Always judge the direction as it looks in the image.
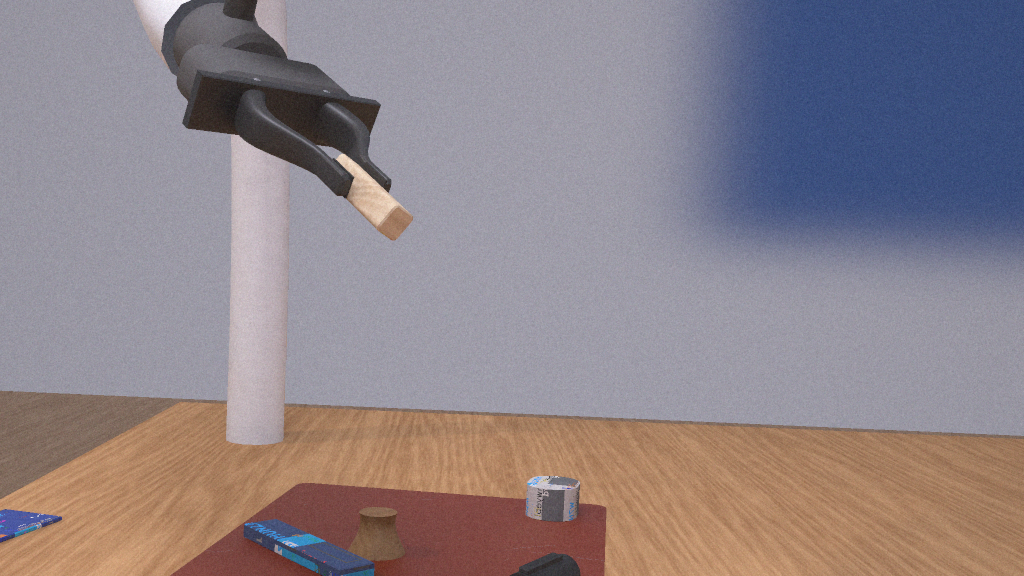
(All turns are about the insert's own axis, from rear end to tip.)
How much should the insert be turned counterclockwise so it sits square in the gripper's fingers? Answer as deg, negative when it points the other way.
25
